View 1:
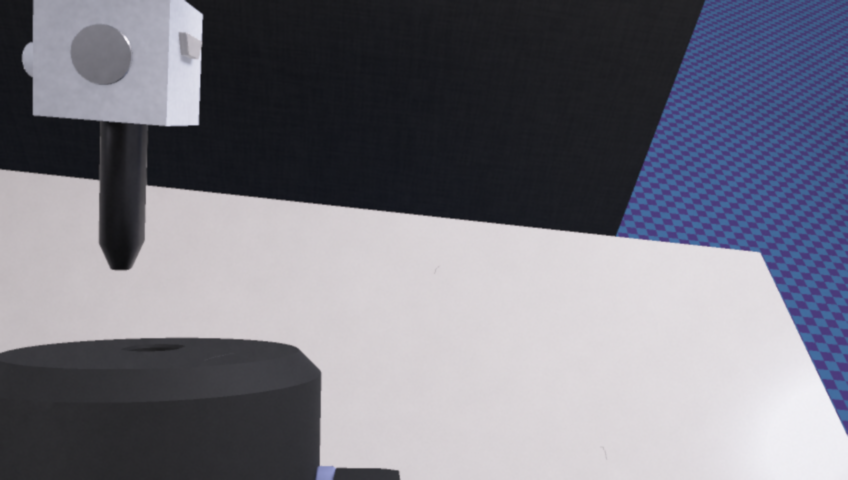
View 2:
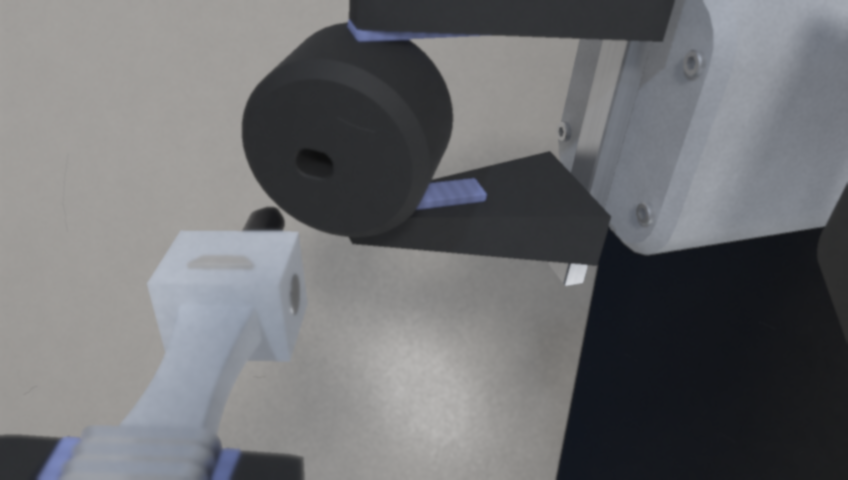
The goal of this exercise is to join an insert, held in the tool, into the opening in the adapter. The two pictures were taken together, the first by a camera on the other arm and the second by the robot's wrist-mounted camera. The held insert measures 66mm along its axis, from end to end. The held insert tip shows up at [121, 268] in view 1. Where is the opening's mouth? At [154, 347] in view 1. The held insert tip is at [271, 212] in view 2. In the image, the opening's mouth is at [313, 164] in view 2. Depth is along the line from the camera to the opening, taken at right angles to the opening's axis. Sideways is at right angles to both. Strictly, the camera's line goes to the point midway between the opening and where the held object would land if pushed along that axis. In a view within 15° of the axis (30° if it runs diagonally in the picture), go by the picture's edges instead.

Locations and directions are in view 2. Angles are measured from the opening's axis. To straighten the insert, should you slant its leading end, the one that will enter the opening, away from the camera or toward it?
toward
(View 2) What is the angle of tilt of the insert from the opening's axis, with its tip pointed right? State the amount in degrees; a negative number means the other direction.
-7
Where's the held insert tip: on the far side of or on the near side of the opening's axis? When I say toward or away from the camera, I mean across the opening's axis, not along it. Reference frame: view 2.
far side
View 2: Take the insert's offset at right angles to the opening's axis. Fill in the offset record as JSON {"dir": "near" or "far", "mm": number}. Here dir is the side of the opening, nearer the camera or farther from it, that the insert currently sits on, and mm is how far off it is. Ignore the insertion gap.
{"dir": "far", "mm": 7.1}
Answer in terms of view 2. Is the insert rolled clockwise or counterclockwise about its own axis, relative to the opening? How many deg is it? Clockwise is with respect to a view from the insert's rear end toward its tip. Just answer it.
7 deg counterclockwise
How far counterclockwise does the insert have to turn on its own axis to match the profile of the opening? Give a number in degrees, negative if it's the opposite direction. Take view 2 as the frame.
-7
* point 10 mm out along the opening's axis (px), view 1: [156, 258]
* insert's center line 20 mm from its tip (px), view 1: [125, 96]
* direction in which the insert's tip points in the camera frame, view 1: [-0.08, 0.99, 0.15]
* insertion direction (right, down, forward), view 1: [-0.01, 1.00, -0.04]
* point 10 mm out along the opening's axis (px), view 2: [291, 192]
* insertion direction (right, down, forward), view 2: [0.24, -0.56, 0.79]
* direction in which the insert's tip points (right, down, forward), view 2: [0.05, -0.53, 0.85]
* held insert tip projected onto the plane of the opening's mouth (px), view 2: [291, 186]
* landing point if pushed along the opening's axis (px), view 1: [119, 343]
